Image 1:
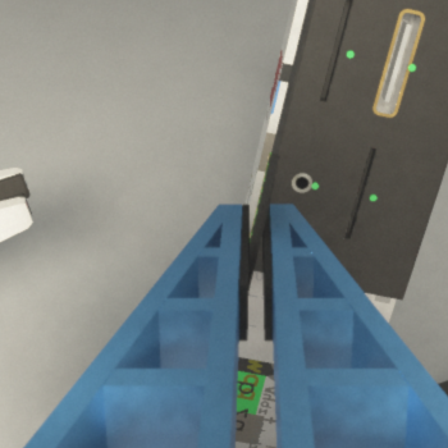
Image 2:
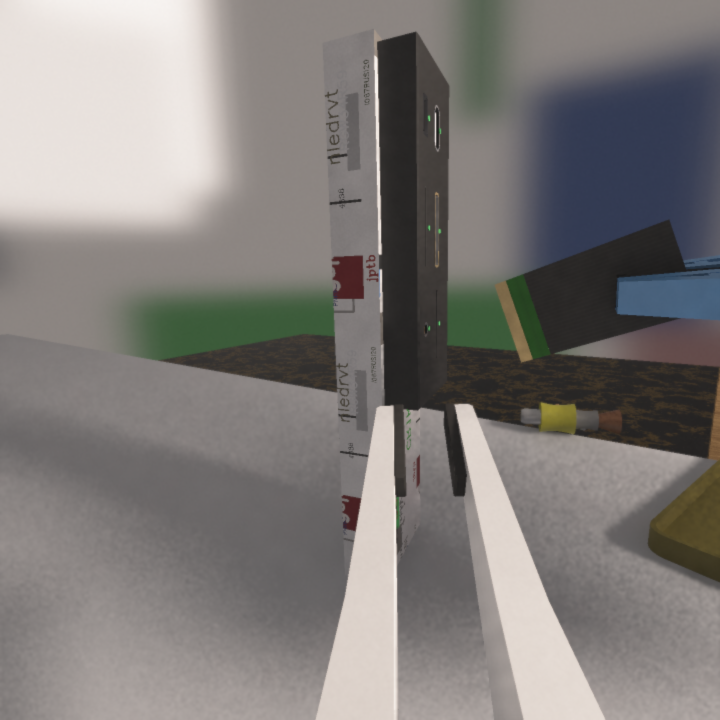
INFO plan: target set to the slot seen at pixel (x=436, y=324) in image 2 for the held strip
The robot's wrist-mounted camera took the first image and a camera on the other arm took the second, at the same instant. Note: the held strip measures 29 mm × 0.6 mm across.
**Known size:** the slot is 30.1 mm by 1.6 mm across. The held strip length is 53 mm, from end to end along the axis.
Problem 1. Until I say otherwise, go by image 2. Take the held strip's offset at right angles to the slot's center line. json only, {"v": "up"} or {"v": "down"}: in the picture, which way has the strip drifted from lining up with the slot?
{"v": "up"}
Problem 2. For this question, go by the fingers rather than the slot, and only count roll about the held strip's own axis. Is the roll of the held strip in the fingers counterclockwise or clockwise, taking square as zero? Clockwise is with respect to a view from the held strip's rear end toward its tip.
Clockwise
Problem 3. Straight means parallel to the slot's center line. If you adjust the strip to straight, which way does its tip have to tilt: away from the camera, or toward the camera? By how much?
Toward the camera, 6 degrees
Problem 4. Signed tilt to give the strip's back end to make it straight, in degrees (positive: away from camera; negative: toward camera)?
+6°
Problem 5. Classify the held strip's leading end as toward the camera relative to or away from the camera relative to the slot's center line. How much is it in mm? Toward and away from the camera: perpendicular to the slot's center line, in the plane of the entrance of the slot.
Toward, 32.5 mm
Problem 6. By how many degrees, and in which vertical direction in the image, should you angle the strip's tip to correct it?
20° up
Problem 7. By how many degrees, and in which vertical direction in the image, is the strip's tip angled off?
20° down
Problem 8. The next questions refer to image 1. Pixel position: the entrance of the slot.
(360, 194)
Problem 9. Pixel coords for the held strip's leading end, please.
(257, 208)
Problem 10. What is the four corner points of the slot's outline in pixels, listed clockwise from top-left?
(371, 148), (376, 149), (350, 239), (345, 238)
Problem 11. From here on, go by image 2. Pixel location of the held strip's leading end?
(508, 323)
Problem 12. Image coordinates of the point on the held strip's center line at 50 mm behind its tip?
(674, 269)
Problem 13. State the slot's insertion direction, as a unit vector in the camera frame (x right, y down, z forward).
[-0.91, -0.05, 0.40]
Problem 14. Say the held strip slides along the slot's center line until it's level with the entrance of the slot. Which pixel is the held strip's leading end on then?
(415, 322)
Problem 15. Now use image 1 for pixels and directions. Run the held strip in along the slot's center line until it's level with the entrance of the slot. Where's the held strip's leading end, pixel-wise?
(258, 158)
